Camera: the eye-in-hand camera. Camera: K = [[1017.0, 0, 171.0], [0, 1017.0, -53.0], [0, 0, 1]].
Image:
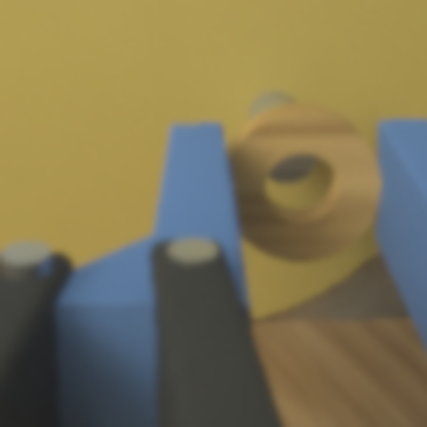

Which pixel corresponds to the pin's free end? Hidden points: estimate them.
(286, 156)
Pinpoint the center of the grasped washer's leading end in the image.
(297, 175)
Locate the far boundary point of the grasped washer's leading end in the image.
(320, 243)
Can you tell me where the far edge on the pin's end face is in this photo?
(295, 182)
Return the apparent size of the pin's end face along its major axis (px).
59 px
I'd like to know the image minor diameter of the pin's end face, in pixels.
55 px
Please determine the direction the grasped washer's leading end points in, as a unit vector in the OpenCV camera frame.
[-0.01, -0.16, 0.99]
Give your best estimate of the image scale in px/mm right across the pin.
7.0
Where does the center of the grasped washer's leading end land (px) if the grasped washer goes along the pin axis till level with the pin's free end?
(291, 155)
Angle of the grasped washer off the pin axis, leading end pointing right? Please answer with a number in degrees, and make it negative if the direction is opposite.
-0.1
